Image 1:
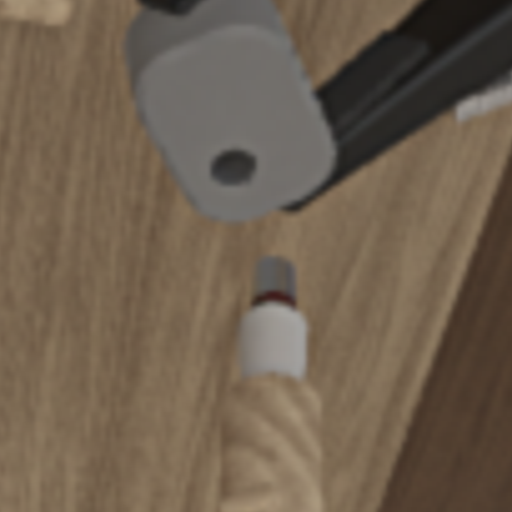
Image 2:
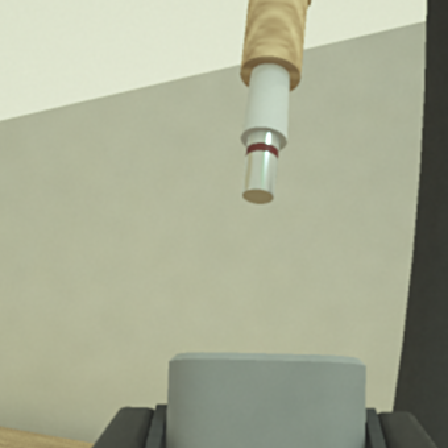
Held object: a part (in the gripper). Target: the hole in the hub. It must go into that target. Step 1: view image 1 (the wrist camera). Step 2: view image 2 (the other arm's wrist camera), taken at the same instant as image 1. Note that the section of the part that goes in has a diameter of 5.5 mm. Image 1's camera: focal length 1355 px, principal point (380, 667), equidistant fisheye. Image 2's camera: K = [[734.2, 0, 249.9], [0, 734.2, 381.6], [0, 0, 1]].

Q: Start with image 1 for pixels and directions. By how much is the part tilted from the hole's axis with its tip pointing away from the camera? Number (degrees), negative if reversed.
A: 2

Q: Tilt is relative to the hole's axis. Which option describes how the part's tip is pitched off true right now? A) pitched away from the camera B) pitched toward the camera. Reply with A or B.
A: A

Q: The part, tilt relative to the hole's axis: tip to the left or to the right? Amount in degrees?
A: right, 11°

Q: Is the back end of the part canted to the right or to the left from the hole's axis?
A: left

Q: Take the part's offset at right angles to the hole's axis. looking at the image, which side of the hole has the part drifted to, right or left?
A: right

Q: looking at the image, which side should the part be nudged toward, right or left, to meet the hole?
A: left

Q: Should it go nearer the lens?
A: No

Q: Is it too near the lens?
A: Yes
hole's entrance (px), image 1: (233, 169)
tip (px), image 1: (274, 271)
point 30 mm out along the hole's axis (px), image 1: (272, 307)
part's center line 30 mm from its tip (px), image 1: (271, 452)
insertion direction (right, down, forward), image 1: [-0.23, -0.82, 0.53]
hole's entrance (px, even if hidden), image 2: (235, 360)
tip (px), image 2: (257, 196)
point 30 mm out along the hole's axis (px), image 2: (240, 185)
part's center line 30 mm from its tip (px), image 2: (273, 43)
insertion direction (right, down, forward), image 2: [-0.03, 1.00, -0.06]
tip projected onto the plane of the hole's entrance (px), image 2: (253, 359)
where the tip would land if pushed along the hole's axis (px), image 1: (238, 147)
